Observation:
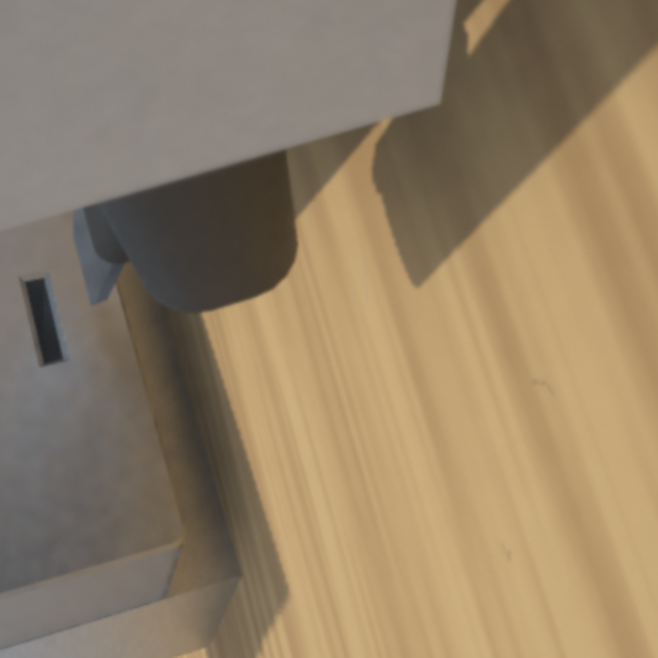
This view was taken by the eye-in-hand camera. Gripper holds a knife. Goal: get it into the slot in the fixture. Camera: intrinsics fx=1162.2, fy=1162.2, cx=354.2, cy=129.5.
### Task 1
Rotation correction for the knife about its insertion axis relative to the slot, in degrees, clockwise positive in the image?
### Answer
+2
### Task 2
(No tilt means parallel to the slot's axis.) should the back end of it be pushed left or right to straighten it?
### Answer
left
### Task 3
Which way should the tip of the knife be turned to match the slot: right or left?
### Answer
Right
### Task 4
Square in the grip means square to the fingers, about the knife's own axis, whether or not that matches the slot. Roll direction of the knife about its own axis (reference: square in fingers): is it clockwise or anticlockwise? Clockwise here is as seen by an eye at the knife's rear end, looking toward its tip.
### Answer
anticlockwise
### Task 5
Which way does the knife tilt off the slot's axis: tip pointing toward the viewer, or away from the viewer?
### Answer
away
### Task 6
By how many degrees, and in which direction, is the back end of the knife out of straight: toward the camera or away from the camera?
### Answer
15°, toward the camera
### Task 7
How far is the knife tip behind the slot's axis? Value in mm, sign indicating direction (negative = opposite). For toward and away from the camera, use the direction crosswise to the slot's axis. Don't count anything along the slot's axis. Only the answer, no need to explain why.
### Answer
3
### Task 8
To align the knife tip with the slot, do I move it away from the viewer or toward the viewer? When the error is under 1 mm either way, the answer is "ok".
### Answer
toward
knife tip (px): (84, 270)
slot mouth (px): (43, 317)
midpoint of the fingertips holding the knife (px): (171, 85)
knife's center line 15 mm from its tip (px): (94, 244)
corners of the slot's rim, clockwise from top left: (24, 278), (44, 275), (63, 356), (43, 361)
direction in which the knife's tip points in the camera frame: [-0.30, 0.37, 0.88]
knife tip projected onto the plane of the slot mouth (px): (82, 299)
